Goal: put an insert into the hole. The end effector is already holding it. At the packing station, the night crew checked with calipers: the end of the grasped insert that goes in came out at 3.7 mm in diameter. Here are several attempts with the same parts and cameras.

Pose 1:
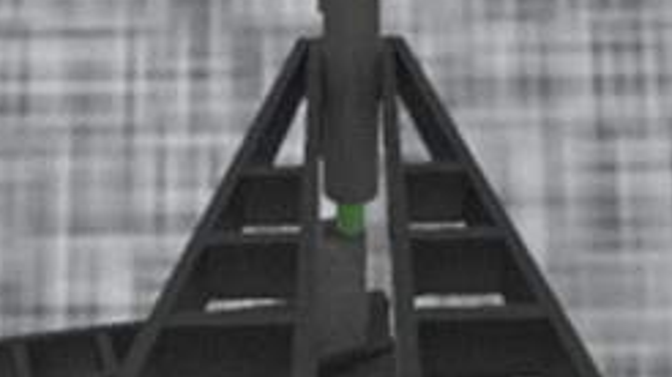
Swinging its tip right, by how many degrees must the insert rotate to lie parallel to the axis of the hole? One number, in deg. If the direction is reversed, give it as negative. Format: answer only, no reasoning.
0
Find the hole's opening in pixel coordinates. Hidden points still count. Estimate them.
(336, 230)

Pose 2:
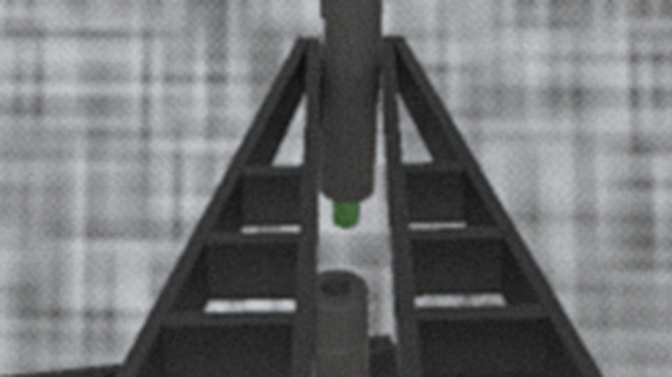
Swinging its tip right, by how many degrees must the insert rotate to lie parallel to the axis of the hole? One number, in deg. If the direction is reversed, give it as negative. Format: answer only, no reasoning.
3
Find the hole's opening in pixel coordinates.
(336, 286)

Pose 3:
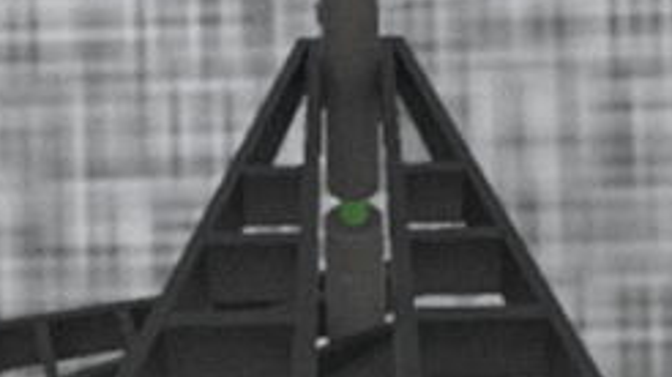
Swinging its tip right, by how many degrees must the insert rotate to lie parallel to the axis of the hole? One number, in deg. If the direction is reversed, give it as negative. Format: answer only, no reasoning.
0
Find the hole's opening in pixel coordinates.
(353, 217)

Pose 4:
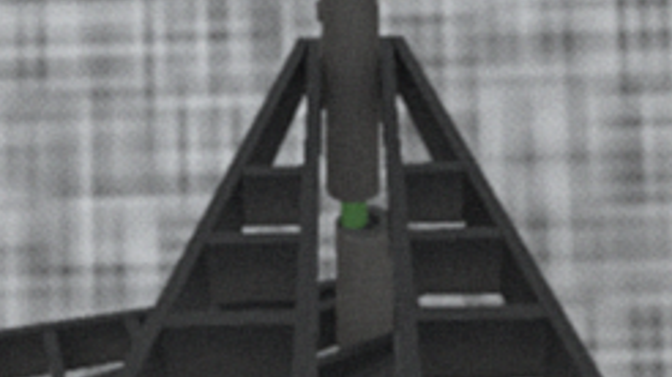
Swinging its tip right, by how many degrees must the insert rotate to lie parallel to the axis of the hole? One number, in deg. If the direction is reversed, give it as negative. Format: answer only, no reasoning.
0
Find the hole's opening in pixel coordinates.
(365, 220)

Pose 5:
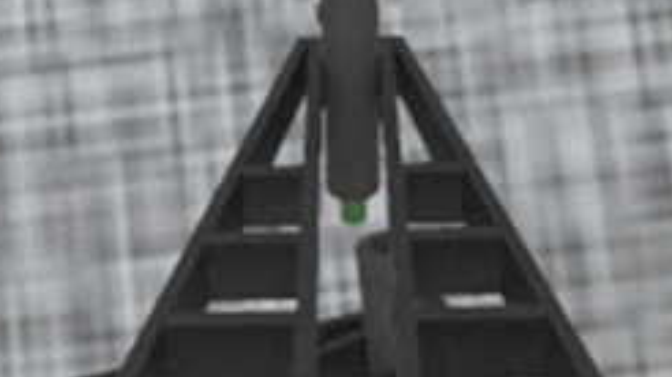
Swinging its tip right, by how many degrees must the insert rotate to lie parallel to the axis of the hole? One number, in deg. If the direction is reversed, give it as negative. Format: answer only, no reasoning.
5
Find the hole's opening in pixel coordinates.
(384, 244)
